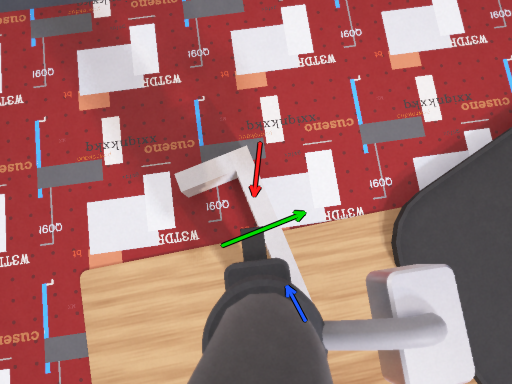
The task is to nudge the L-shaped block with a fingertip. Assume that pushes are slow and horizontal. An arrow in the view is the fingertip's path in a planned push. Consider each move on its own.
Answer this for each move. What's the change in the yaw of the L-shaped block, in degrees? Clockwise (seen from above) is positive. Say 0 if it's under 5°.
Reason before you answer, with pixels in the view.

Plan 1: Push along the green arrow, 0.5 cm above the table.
Center of mass: (252, 213)
Path: (222, 245) to (303, 213)
Looking along the push, its line passes 1.7 cm right of the center of mass.
Pushing on the right turns it counterclockwise.
Answer: -22

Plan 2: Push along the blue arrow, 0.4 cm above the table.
Center of mass: (252, 213)
Path: (305, 320) to (287, 287)
Looking along the push, its line passes 0.3 cm left of the center of mass.
That leaves almost no lever to turn it.
Answer: 0
